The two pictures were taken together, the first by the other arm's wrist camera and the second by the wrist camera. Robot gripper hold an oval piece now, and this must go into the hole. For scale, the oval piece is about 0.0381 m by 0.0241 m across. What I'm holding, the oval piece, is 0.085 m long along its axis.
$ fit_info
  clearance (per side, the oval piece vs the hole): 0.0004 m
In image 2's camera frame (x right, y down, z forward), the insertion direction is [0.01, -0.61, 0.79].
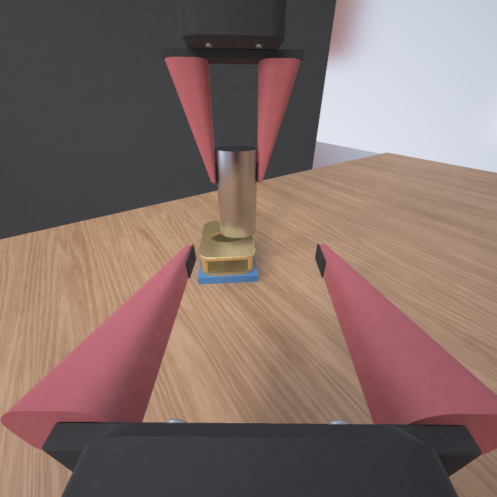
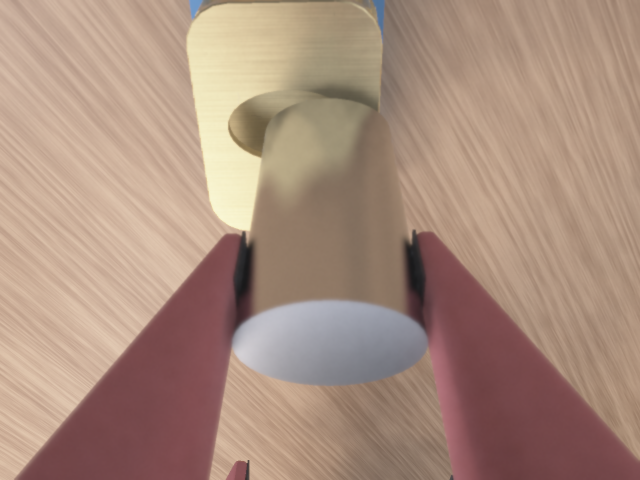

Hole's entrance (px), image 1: (227, 236)
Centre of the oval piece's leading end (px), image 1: (238, 232)
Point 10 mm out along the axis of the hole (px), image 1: (227, 228)
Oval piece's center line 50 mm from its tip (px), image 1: (237, 187)
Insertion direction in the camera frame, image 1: [0.00, 0.84, 0.55]
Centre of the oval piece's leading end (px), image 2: (327, 135)
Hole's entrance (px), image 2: (290, 127)
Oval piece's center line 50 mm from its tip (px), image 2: (328, 235)
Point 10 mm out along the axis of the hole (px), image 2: (288, 143)
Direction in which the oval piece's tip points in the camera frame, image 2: [0.01, -0.61, 0.79]
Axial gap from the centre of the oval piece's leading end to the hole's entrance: 5 mm
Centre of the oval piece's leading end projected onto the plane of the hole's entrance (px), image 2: (327, 128)
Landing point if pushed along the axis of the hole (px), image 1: (238, 235)
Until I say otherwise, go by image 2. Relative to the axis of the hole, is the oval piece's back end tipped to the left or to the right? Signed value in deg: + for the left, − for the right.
0.0
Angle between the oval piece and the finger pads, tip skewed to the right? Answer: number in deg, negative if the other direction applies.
0.0
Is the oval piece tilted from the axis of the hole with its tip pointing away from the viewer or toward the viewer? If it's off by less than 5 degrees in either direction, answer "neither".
neither
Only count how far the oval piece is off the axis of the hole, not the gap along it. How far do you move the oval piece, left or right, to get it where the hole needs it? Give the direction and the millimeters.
12 mm left
